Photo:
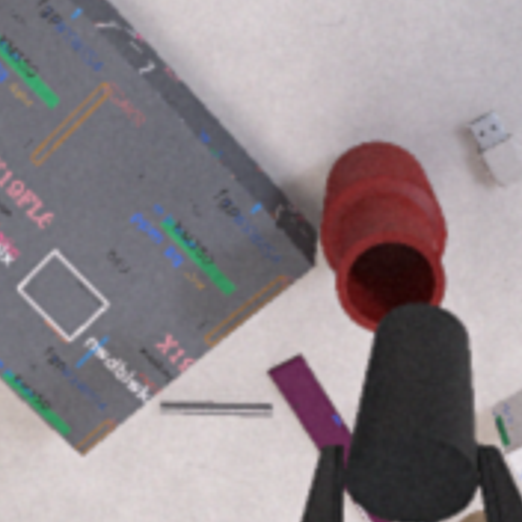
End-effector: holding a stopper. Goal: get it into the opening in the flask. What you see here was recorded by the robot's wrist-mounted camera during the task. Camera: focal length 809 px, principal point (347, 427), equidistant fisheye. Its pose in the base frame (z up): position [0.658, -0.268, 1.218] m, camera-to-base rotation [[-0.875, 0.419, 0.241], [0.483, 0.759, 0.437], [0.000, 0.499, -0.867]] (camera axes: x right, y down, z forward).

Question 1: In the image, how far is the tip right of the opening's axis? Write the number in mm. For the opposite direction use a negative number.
5.1
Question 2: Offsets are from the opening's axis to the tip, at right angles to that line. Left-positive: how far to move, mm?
5.1 mm
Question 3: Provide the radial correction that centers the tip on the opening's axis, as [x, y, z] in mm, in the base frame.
[4.9, -1.1, 0.0]
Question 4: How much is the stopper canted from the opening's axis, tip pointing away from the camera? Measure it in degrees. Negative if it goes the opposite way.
-12.5
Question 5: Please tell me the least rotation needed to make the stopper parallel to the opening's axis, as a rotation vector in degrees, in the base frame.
[9, -13, 0]
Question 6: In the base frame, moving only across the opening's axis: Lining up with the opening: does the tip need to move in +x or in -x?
+x
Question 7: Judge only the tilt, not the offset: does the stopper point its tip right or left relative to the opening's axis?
Right
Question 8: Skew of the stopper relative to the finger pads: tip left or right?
Right
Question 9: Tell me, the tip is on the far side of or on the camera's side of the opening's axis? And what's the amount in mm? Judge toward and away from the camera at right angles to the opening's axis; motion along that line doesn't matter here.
0.5 mm to the camera's side
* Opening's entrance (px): (391, 284)
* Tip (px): (421, 343)
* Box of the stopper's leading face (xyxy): [373, 303, 470, 380]
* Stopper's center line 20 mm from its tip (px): (417, 400)
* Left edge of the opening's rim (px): (347, 292)
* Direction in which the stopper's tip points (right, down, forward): [0.11, -0.69, 0.72]
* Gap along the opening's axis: 43.8 mm
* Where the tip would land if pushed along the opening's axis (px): (408, 279)
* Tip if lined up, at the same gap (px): (400, 348)
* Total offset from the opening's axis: 5.1 mm
